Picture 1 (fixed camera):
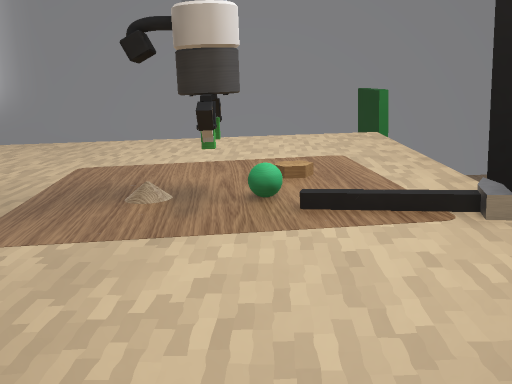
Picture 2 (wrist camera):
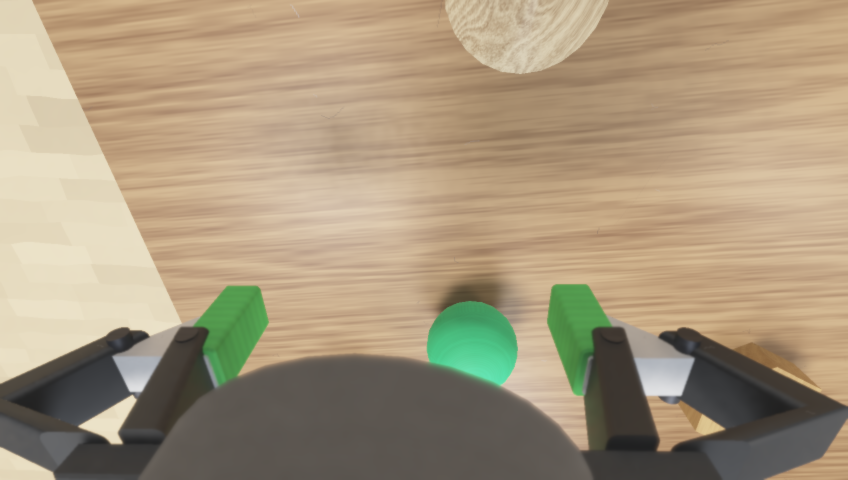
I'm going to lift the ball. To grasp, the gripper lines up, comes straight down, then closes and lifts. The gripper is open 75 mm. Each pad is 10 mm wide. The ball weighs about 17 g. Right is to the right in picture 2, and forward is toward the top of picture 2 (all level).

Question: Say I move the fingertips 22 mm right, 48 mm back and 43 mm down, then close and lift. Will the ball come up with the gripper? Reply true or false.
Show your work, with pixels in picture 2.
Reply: Open fingertips: (378, 338) and (560, 338)
Their height above the table: 20 mm
Way in: clear.
The fingers overlap it by 18 mm from their tips.
Width at the pads: 37 mm
Once gripped, the pads press on it about 10° from head-on.
Weight: about 17 g
Center of mass: (471, 346), 6 mm horizontally from the middle of where it's gripped
The pads can hold that.
Answer: true
